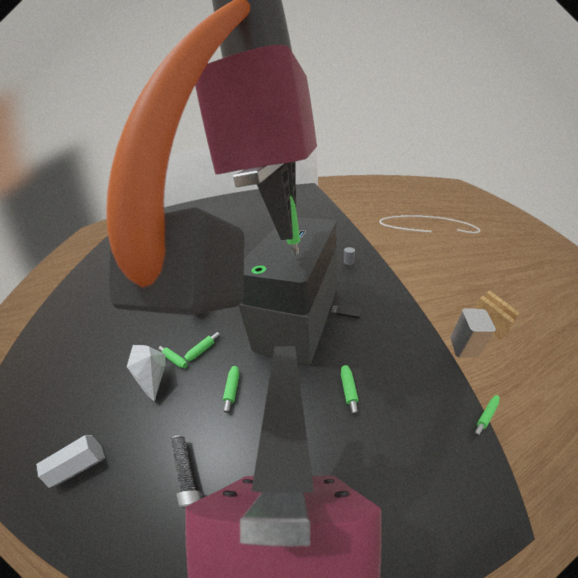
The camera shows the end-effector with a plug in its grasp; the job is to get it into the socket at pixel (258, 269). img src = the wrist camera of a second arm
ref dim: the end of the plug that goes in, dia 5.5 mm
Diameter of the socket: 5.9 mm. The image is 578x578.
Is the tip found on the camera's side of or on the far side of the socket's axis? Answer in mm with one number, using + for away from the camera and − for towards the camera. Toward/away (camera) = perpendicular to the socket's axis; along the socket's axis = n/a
8.4
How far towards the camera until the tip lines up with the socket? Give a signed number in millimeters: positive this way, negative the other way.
8.4
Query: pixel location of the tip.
(295, 253)
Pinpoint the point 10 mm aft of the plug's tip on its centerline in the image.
(294, 242)
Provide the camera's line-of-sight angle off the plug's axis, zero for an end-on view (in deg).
62
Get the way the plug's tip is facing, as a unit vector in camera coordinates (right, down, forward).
[0.15, 0.79, 0.59]
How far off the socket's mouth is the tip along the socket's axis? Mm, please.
4.6 mm
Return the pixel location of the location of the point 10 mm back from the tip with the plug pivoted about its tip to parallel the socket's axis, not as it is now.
(294, 242)
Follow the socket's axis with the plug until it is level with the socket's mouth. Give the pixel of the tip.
(296, 259)
